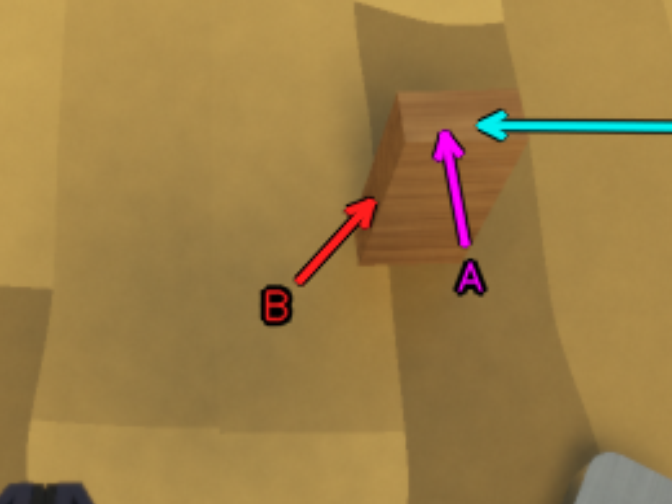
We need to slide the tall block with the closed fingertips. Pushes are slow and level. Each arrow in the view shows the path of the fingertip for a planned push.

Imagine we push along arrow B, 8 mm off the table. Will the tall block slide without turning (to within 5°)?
No
